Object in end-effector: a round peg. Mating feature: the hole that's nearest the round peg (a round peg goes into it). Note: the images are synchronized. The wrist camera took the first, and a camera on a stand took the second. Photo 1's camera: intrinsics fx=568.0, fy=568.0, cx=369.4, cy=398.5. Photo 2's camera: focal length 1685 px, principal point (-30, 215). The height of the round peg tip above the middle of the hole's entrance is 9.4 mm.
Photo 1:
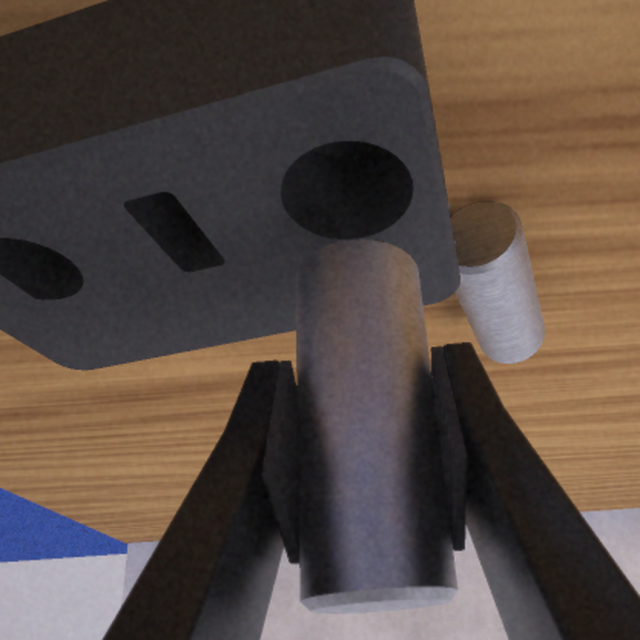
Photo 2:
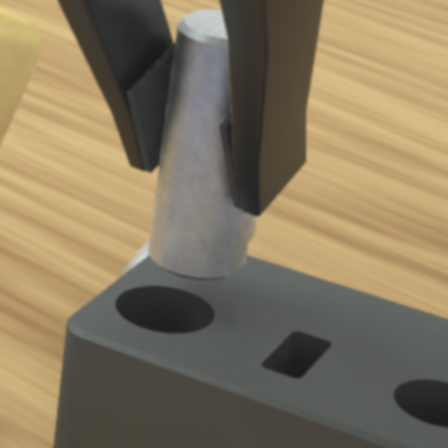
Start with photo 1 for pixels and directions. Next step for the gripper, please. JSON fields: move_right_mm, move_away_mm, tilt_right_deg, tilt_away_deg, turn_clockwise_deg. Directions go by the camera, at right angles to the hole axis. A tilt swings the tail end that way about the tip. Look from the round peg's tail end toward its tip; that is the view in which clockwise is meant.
{"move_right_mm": -0.7, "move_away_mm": -11.0, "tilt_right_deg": 0, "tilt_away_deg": 0, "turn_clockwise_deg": 0}
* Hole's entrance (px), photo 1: (347, 195)
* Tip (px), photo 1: (356, 274)
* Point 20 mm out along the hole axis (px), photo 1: (353, 287)
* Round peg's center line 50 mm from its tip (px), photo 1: (375, 537)
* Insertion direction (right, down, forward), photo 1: [-0.07, -0.91, 0.41]
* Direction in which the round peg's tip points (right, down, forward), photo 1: [-0.07, -0.91, 0.41]
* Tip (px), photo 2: (195, 260)
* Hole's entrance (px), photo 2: (164, 309)
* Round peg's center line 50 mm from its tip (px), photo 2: (223, 66)
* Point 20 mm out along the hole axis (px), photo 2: (175, 234)
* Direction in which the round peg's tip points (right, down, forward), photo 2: [-0.07, 0.90, 0.43]
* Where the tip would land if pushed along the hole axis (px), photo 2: (190, 294)
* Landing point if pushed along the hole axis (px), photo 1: (354, 236)
